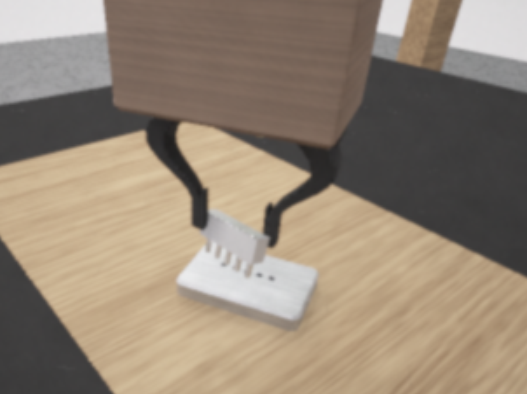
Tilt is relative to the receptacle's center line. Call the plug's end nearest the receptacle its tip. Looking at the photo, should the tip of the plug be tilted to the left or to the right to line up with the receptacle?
To the right.
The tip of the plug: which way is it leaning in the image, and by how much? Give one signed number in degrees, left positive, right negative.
8.3°
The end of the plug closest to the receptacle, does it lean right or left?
It leans left.
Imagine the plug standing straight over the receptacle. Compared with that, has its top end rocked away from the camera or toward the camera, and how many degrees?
Away from the camera, 13.6 degrees.
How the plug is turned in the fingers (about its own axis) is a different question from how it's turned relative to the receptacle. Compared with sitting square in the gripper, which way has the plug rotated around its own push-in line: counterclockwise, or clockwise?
It has rotated clockwise, by 25.5 degrees.
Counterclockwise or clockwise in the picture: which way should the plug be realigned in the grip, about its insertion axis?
counterclockwise
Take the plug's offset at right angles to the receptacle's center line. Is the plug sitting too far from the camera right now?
No
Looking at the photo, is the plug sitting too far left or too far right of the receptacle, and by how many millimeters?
Too far left, 12.4 mm
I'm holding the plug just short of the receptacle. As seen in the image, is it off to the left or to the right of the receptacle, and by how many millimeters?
To the left, 12.4 mm
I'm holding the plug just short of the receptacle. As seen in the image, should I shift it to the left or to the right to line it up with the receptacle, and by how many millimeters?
To the right, 12.4 mm
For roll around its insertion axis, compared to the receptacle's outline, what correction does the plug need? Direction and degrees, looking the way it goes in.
Counterclockwise 25.9°
